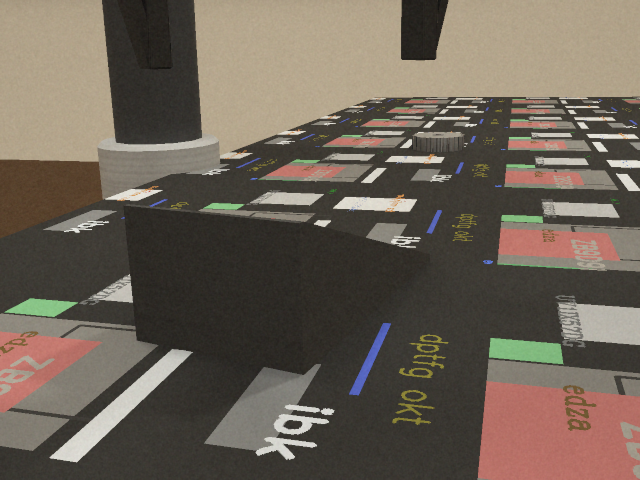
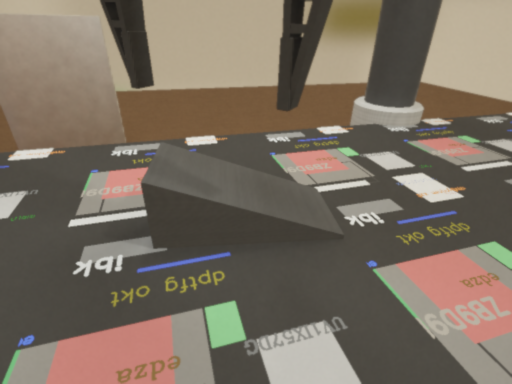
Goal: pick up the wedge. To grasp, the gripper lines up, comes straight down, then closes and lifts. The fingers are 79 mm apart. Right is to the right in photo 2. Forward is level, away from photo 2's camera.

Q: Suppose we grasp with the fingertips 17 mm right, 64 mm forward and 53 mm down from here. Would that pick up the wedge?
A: No
